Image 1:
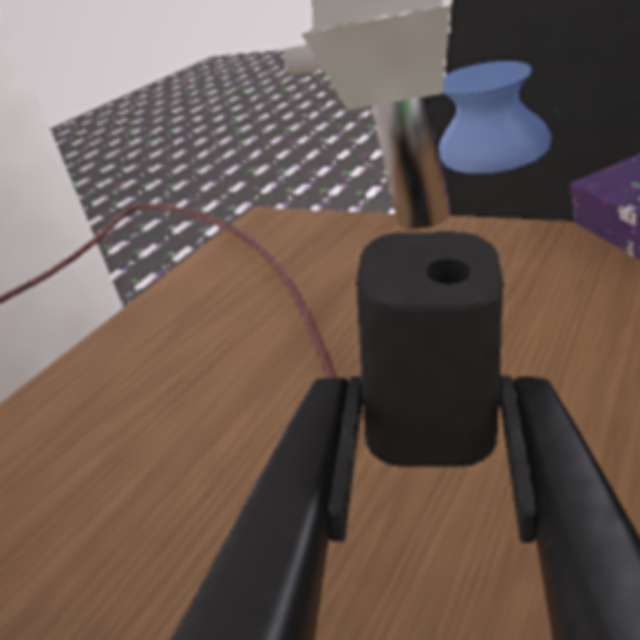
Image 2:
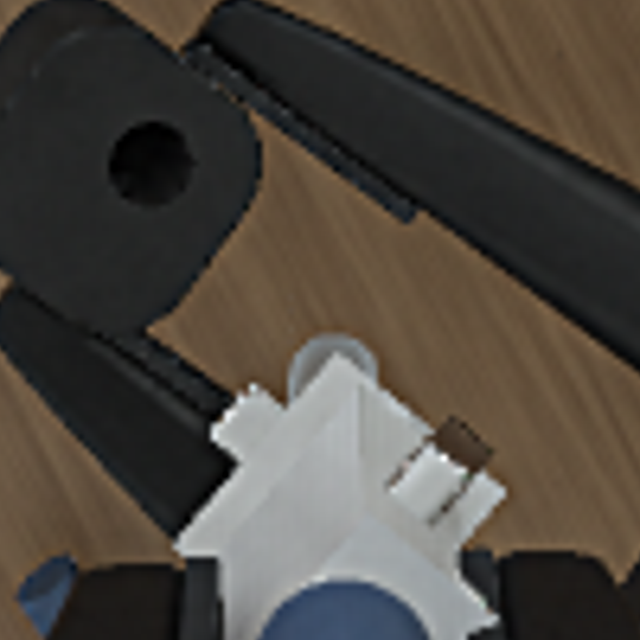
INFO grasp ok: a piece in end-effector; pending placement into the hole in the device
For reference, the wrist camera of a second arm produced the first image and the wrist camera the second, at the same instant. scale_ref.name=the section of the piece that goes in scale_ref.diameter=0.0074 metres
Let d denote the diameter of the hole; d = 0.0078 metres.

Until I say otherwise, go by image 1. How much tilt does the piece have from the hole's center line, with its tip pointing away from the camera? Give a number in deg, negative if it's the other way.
-8

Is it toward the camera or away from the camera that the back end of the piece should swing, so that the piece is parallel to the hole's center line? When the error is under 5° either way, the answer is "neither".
Toward

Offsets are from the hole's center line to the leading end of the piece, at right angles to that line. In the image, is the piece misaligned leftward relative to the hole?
Yes

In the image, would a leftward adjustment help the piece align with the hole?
No

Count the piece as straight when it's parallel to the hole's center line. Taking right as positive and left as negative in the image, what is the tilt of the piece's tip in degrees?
10°

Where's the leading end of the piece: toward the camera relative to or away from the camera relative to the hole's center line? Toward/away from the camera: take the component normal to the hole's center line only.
Toward

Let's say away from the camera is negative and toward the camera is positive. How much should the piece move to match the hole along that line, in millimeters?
-18 mm
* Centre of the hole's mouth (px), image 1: (448, 271)
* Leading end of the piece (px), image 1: (423, 218)
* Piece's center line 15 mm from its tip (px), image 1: (401, 111)
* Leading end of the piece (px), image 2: (334, 377)
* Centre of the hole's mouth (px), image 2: (151, 164)
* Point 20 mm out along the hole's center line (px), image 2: (185, 208)
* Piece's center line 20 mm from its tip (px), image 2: (337, 474)
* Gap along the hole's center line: 20 mm
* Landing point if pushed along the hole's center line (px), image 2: (283, 314)
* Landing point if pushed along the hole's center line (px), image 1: (425, 342)

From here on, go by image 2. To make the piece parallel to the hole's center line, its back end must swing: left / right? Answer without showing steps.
Right

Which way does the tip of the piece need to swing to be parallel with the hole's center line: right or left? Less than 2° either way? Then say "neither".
Left
